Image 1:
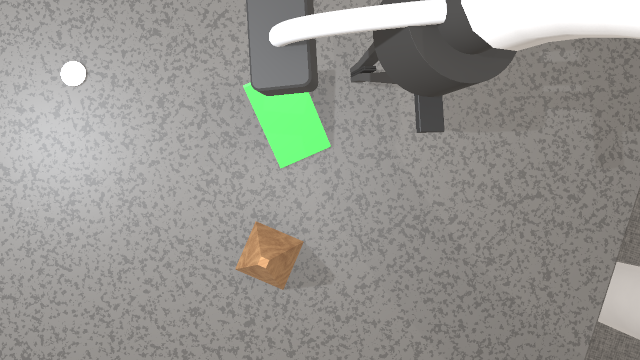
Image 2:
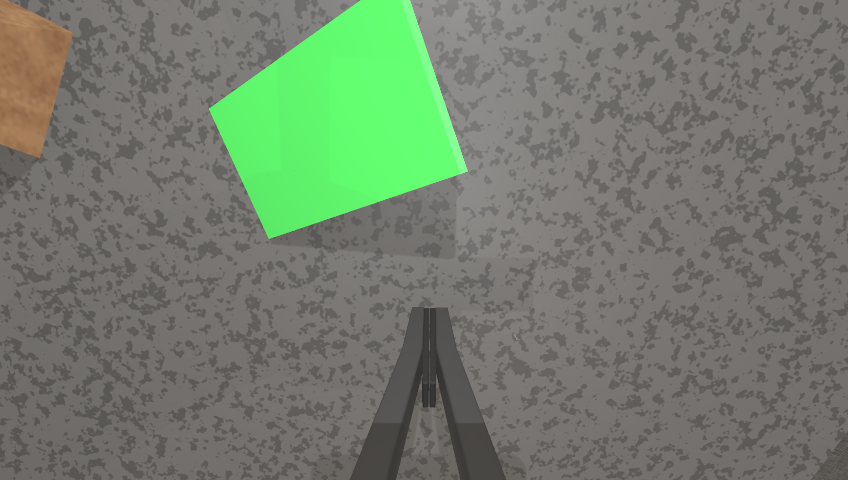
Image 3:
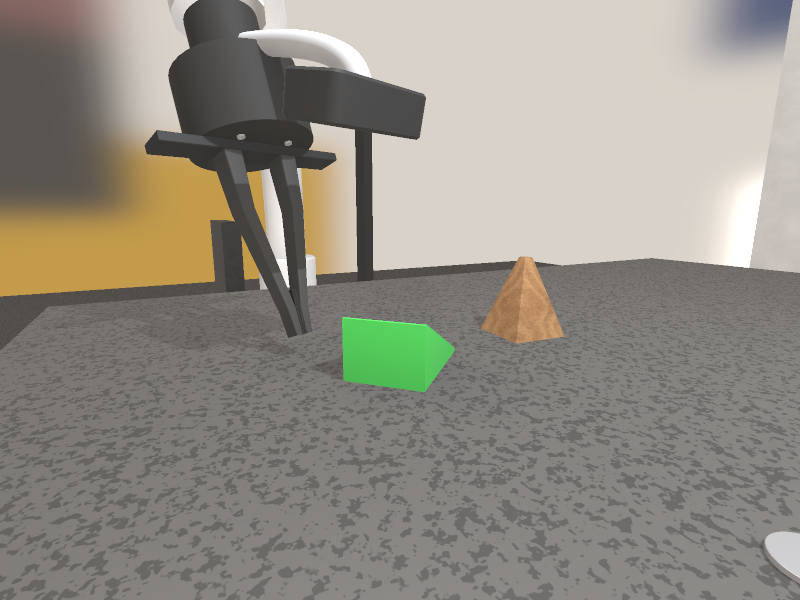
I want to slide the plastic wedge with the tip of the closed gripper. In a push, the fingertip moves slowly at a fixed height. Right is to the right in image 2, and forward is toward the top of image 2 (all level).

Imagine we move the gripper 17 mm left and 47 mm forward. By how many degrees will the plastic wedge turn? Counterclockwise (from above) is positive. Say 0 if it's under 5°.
0
